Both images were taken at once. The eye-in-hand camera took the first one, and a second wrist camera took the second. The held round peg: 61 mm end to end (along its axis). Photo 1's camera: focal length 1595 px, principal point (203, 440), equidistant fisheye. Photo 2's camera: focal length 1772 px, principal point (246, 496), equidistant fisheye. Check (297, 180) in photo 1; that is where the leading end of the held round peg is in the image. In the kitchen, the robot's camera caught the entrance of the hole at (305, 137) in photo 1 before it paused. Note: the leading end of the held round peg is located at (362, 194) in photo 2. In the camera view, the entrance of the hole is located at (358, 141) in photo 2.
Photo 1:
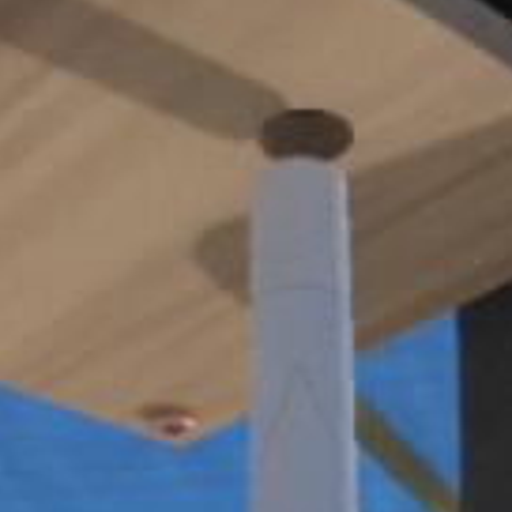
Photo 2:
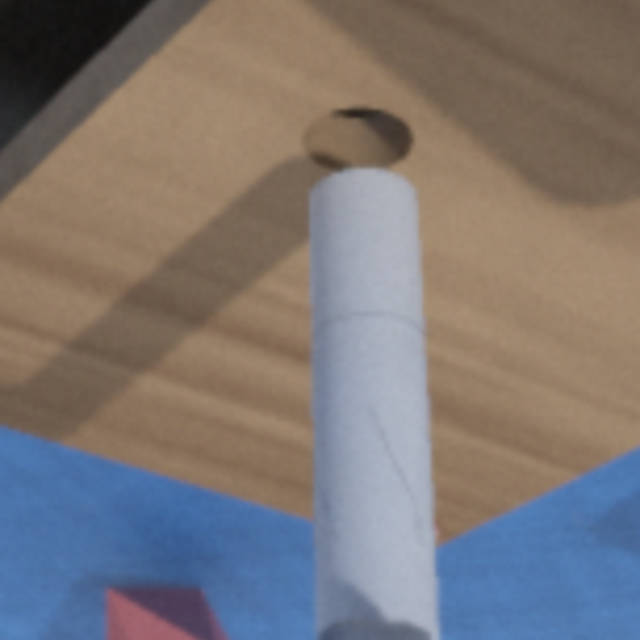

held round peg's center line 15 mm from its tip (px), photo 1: (300, 349)
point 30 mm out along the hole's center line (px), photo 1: (316, 484)
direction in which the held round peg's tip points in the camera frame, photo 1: [0.01, -0.91, 0.42]
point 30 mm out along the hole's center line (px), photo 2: (370, 533)
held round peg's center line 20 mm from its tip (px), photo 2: (371, 453)
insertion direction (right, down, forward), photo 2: [0.00, -0.91, 0.42]
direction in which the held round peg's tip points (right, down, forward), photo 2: [0.00, -0.91, 0.41]
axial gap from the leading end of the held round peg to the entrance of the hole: 4.0 mm
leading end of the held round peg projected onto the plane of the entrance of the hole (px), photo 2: (360, 147)
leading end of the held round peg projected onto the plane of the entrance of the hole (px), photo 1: (296, 138)
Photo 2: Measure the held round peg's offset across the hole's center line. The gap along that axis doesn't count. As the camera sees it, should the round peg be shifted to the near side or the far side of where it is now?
the near side
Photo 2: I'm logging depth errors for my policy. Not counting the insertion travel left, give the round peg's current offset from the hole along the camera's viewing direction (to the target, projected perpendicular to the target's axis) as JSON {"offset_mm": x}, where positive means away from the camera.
{"offset_mm": 0.7}
